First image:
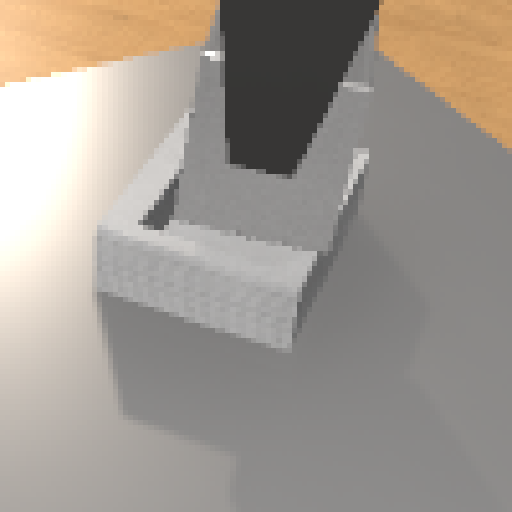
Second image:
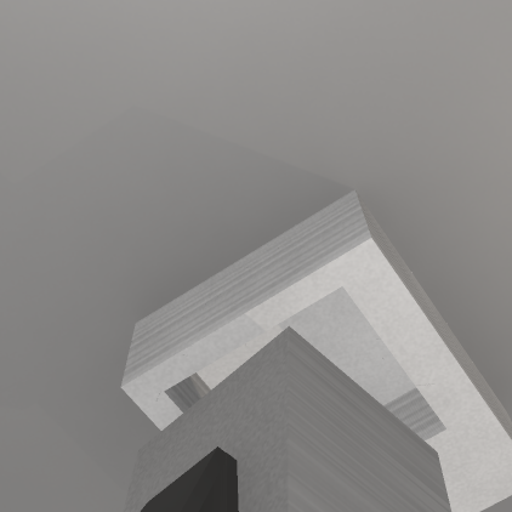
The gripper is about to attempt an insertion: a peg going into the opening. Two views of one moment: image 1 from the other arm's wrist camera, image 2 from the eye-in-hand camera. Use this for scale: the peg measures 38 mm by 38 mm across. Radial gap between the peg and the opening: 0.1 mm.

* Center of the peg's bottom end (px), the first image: [260, 193]
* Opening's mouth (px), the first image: [236, 205]
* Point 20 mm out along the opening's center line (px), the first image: [245, 140]
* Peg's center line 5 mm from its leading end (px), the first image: [263, 178]
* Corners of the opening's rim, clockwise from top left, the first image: [194, 149], [328, 188], [284, 270], [138, 224]
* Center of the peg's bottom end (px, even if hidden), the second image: [288, 447]
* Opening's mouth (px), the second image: [308, 410]
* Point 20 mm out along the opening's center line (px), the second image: [319, 494]
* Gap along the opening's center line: 5.2 mm
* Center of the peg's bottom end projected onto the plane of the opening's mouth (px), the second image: [286, 426]
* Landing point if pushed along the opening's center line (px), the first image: [257, 210]
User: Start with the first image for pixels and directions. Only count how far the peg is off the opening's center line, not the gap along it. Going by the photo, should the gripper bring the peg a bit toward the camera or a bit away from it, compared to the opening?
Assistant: A bit away from the camera, 0.7 mm.
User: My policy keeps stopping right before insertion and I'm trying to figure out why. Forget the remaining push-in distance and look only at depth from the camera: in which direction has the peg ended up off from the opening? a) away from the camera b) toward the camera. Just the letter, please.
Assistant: b
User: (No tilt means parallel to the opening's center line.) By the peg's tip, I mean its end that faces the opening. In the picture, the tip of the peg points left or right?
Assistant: left
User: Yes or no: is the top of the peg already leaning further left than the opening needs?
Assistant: no
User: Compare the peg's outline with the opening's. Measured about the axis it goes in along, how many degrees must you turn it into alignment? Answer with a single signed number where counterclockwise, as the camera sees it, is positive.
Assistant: -12 degrees
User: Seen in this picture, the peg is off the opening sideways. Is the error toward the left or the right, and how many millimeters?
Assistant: Toward the right, 5.4 mm
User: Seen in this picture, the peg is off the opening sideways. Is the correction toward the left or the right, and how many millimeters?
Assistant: Toward the left, 5.4 mm
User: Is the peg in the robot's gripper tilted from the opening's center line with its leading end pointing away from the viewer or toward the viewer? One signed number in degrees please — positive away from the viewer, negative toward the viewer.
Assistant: +2
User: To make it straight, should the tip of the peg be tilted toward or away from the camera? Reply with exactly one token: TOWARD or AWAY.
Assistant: TOWARD
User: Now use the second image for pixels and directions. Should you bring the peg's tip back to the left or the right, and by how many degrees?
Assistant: The left, 4°
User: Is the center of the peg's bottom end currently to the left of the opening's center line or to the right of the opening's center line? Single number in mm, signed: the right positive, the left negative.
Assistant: -4.4
